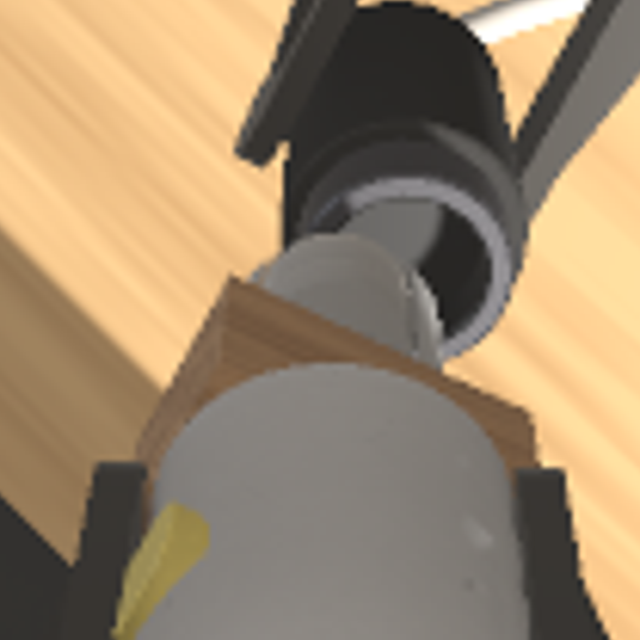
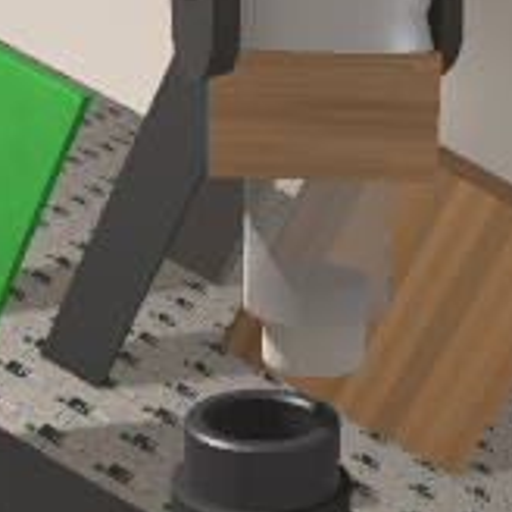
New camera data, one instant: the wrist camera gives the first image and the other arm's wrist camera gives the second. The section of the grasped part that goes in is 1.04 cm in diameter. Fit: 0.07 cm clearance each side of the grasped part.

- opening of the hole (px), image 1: (406, 274)
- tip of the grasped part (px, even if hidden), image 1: (335, 296)
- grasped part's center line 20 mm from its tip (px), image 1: (333, 429)
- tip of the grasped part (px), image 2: (312, 360)
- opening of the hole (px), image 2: (262, 416)
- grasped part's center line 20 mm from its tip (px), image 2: (319, 165)
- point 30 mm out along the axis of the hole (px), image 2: (268, 121)
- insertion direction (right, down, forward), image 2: [-0.02, 0.96, 0.27]
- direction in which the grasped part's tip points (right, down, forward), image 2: [-0.02, 0.96, 0.27]
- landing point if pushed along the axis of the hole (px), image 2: (311, 411)
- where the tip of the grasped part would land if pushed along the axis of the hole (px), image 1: (335, 264)

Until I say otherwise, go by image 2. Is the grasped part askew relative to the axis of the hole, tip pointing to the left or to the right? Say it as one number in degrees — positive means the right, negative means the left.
0.0

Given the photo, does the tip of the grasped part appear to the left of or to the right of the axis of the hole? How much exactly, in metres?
0.0050 m right

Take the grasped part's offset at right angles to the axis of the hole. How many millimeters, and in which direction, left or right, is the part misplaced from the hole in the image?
5.0 mm, right

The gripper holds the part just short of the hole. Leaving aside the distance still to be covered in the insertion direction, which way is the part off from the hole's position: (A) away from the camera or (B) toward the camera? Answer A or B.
A

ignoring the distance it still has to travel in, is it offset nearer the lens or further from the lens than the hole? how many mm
further from the lens, 1.8 mm

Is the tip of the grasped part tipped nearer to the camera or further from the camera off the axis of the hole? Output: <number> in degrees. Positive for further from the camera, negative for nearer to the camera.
0.0
